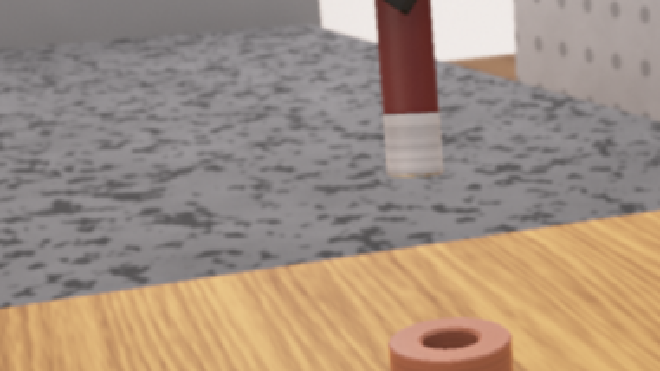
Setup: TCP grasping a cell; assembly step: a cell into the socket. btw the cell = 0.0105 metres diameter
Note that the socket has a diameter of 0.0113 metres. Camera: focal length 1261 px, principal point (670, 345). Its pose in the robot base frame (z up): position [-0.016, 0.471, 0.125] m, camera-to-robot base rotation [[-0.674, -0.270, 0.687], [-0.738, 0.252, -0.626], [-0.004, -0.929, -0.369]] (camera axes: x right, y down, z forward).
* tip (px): (415, 174)
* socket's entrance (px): (450, 338)
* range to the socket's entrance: 25.5 cm
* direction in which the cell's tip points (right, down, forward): [0.03, 0.98, 0.20]
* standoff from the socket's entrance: 32.6 mm
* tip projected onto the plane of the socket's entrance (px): (428, 333)
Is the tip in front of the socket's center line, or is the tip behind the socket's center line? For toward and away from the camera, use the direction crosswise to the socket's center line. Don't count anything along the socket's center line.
behind
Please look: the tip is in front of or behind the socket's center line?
behind
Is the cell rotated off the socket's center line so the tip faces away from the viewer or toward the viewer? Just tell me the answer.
toward
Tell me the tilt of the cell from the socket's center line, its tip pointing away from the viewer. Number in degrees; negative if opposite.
-10
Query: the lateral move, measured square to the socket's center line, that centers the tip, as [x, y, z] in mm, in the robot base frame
[-5.0, -1.9, 0.0]
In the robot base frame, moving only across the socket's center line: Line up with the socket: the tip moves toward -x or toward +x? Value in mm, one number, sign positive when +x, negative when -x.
-5.0
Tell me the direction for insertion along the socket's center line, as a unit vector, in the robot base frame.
[0.00, 0.00, -1.00]
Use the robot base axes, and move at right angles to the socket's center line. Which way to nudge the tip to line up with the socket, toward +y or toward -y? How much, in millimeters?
1.9 mm -y
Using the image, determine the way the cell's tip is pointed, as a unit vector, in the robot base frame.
[-0.15, 0.10, -0.98]
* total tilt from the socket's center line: 10 deg
